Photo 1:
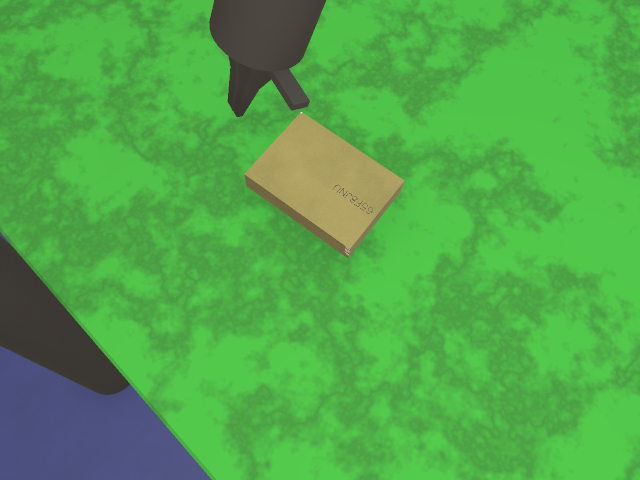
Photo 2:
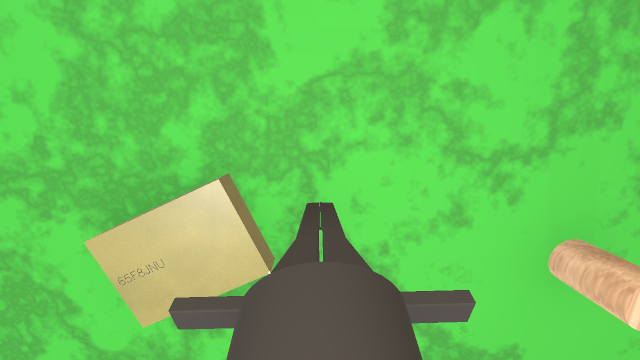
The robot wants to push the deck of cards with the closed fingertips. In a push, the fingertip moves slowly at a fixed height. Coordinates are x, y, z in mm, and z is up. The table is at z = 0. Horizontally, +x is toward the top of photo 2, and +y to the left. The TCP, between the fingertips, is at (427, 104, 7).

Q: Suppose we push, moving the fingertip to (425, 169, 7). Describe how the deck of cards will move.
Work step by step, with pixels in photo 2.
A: The push goes from (319, 205) to (201, 209).
In photo 2, it goes mostly left.
The center of mass is at (185, 251).
The push's line passes above the center of mass.
Pushing left, above the center of mass, turns it counterclockwise.
Answer: It slides, and turns counterclockwise by about 20° (seen from above).
